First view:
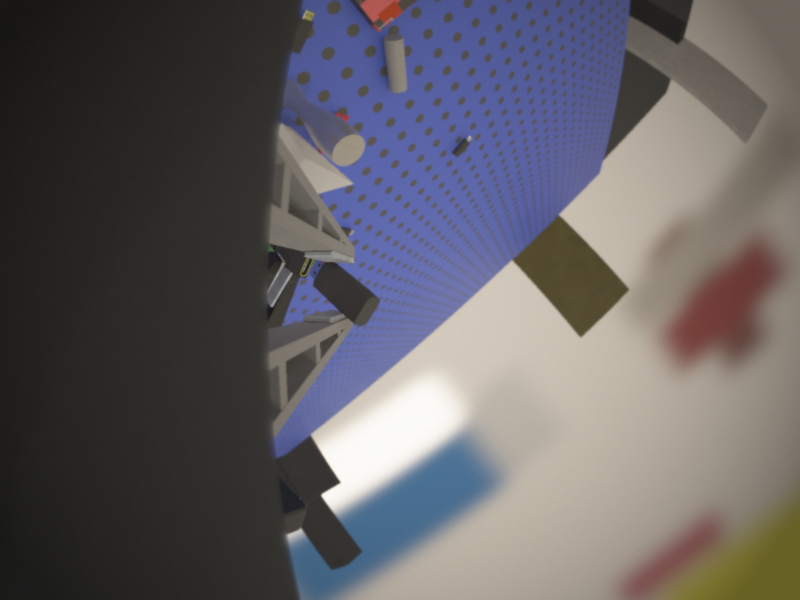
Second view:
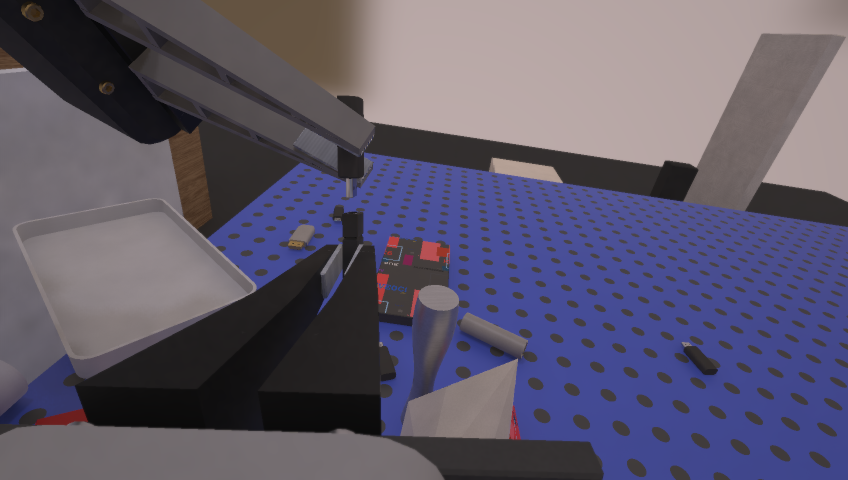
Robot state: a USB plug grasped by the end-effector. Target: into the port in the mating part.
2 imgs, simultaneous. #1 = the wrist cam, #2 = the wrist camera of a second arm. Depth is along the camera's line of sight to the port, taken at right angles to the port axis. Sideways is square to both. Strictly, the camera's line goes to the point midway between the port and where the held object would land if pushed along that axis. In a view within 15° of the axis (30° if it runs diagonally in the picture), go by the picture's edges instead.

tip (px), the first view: (314, 265)
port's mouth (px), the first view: (307, 265)
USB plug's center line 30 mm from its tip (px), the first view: (361, 306)
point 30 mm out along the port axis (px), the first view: (353, 297)
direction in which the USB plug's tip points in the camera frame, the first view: [-0.68, -0.52, 0.52]
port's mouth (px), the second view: (353, 212)
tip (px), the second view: (351, 196)
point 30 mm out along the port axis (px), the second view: (353, 125)
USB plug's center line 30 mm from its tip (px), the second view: (350, 108)
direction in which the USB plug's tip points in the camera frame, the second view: [-0.04, 0.97, 0.24]
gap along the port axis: 5.5 mm
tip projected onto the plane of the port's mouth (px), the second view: (351, 212)
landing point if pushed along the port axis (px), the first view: (307, 260)
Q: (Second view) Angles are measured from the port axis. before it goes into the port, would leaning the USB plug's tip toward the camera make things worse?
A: no
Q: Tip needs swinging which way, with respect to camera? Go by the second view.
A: Toward the camera.
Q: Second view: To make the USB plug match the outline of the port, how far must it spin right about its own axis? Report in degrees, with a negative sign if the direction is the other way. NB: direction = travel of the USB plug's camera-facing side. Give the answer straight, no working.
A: 1
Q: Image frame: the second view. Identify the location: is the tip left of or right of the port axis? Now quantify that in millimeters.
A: left, 0.5 mm
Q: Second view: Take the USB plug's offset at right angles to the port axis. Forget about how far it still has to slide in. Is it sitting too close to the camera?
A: No
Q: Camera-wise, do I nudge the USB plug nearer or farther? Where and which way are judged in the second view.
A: nearer
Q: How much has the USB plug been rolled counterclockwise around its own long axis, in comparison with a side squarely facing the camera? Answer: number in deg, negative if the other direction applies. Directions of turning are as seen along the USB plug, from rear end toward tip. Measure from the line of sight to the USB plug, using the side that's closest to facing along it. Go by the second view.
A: -13
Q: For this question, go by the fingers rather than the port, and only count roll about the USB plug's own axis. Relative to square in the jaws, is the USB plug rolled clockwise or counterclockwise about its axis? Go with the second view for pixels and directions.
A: clockwise
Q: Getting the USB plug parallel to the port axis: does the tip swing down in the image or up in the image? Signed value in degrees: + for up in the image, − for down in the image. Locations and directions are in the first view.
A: -6
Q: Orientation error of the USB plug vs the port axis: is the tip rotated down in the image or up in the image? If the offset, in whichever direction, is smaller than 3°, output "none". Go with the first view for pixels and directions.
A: up
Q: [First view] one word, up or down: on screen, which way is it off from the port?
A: up
